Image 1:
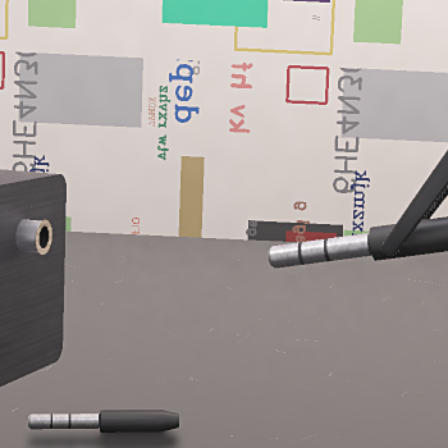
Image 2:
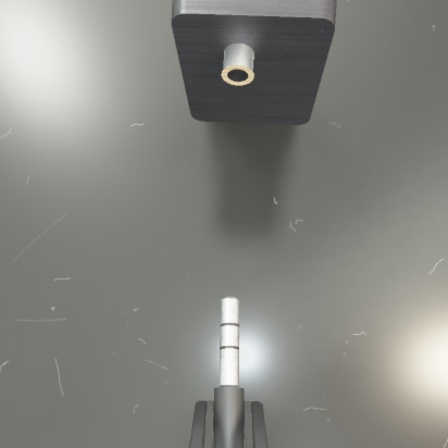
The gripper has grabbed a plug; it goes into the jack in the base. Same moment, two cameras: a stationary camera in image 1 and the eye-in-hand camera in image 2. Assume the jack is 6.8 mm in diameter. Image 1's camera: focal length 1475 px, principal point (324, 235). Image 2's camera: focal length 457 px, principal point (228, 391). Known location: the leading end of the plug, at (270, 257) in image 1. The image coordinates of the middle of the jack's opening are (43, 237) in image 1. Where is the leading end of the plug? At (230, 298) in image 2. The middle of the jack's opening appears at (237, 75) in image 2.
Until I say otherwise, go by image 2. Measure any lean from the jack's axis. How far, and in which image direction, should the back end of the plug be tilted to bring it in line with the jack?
2° to the left
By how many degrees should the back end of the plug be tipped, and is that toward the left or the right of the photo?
2°, toward the left.
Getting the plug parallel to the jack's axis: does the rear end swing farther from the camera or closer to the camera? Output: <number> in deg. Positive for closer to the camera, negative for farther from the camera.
-12
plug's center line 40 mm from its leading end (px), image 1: (408, 239)
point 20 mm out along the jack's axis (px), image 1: (106, 243)
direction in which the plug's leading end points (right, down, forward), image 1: [-0.96, 0.13, 0.25]
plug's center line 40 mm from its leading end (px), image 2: (228, 420)
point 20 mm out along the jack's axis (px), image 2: (234, 141)
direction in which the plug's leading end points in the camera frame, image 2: [0.01, -0.99, 0.13]
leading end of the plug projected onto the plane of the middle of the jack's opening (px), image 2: (242, 75)
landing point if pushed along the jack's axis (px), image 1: (46, 236)
